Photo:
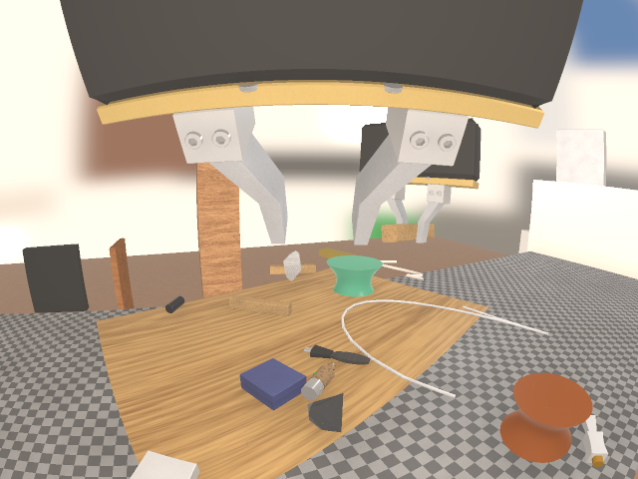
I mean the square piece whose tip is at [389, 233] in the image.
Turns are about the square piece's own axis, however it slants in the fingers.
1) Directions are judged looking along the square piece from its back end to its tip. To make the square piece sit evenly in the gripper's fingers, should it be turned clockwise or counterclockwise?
Counterclockwise
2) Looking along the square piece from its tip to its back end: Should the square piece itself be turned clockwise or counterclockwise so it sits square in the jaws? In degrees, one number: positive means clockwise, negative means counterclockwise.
9.7
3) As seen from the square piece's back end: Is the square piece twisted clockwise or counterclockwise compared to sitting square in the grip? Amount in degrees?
9.7° clockwise
